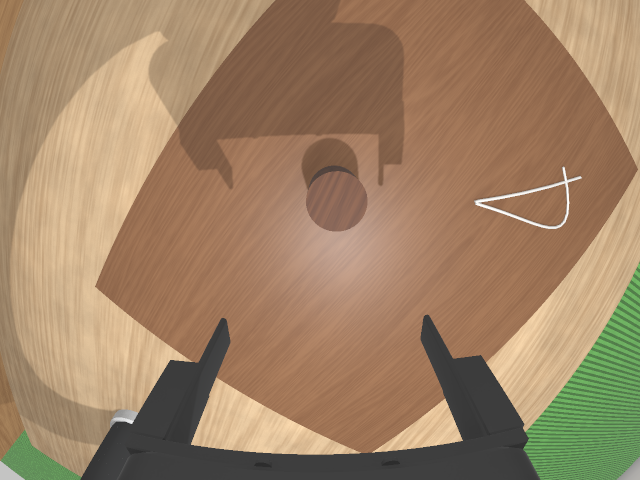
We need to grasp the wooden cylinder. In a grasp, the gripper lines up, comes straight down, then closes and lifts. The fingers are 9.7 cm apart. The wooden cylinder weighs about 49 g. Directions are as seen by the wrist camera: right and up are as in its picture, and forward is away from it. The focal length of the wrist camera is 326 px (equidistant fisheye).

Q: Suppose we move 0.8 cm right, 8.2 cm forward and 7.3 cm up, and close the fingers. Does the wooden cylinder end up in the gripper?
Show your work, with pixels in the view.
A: Open fingertips: (268, 203) and (398, 201)
Their height above the table: 4.7 cm
Way in: clear.
The fingers overlap it by 0.5 cm from their tips.
Width at the pads: 4.3 cm
Once gripped, the pads press on it head-on.
Weight: about 49 g
Center of mass: (335, 195), 0.1 cm horizontally from the middle of where it's gripped
The pads can hold that.
Answer: Yes.

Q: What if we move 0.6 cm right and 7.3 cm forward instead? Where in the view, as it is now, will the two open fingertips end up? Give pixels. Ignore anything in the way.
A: (264, 303) and (399, 301)

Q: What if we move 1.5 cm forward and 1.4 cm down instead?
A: (237, 347) and (411, 344)

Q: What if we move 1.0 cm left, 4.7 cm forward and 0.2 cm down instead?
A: (233, 313) and (384, 312)

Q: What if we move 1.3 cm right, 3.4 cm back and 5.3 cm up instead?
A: (234, 221) and (478, 218)

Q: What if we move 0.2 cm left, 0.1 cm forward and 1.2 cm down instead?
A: (227, 351) and (416, 349)

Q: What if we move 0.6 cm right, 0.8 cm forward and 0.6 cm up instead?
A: (244, 316) and (428, 312)

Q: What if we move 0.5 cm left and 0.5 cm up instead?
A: (220, 321) and (413, 319)

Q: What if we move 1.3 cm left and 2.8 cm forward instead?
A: (220, 317) and (386, 316)
